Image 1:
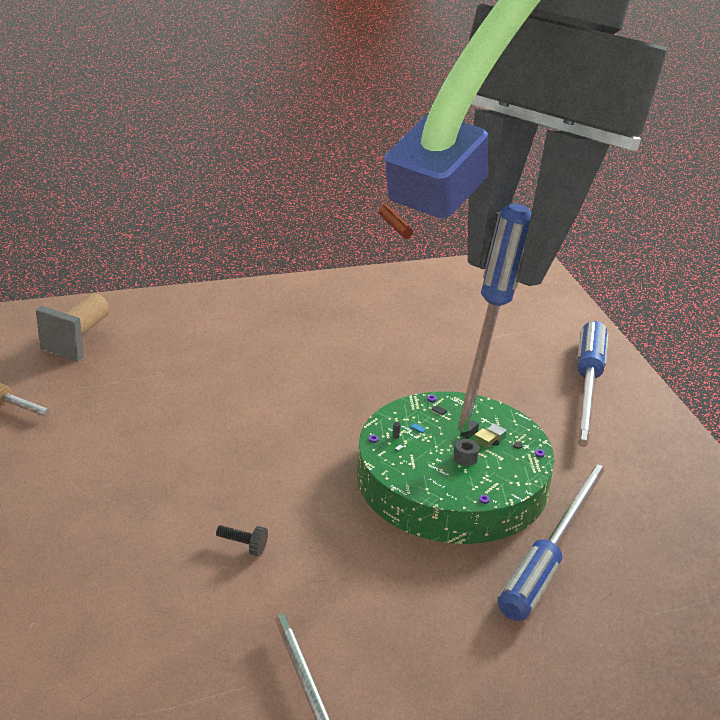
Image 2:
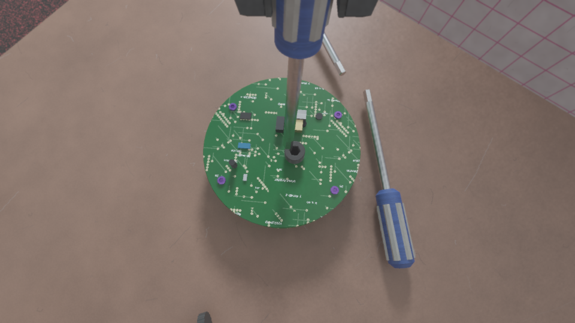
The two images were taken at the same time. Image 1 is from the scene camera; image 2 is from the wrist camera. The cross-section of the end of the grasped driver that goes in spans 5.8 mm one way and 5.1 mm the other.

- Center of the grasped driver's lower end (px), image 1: (462, 429)
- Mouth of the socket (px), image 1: (467, 446)
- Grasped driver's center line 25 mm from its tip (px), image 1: (472, 388)
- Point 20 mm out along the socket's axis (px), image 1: (470, 415)
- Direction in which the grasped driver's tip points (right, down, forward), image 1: [-0.17, 0.87, 0.47]
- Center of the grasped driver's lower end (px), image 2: (287, 145)
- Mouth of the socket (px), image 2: (294, 150)
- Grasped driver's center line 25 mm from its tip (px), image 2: (290, 123)
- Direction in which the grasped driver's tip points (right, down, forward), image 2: [-0.04, 0.39, 0.92]
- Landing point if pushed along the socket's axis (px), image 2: (288, 149)
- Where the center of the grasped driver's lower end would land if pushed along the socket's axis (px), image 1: (460, 442)

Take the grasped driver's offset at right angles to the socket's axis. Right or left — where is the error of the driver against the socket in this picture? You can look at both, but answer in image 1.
Left

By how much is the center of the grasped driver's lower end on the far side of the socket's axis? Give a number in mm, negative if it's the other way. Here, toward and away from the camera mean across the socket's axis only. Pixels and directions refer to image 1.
2.5

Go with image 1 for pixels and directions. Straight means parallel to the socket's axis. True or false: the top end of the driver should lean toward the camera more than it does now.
True

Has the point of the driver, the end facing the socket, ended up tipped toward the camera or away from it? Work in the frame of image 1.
Toward the camera

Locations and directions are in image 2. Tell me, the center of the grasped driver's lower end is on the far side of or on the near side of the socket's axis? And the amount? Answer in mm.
Far side, 0.6 mm

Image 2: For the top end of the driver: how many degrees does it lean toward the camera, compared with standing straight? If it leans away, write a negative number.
-8.3°

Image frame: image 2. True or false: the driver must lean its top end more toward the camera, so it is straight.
True
